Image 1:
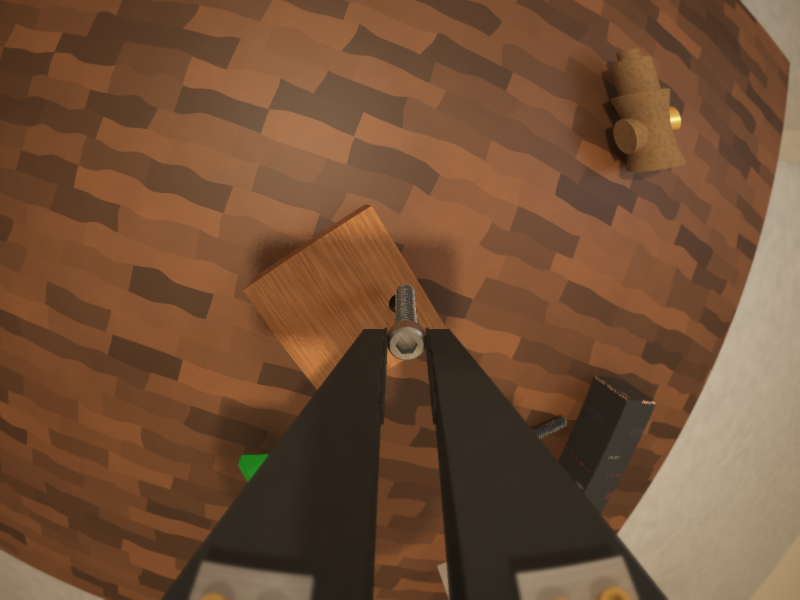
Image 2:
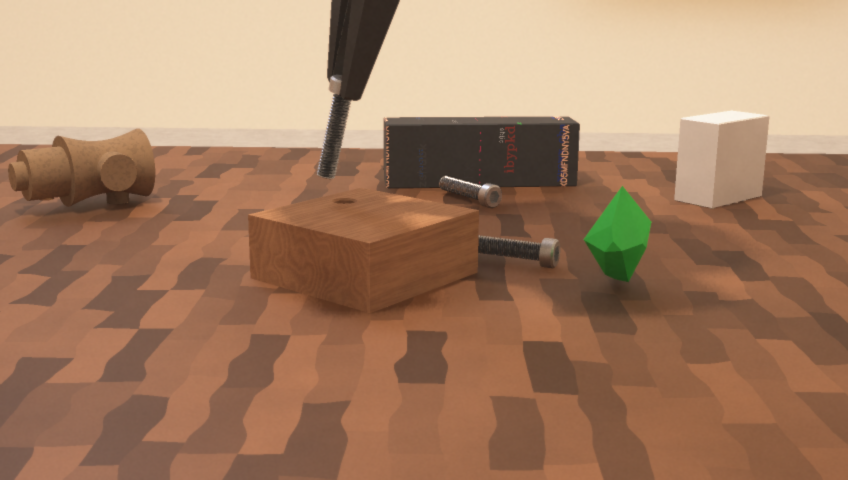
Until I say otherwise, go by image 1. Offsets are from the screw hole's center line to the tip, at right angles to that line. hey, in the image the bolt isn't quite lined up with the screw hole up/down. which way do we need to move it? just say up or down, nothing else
down

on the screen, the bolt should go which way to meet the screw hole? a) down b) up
a

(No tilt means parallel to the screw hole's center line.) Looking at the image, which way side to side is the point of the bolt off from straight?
Right

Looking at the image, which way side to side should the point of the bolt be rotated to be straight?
Left

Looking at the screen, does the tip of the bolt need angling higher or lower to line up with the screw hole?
Lower

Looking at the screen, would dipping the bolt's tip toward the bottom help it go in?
Yes

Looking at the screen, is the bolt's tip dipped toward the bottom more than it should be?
No
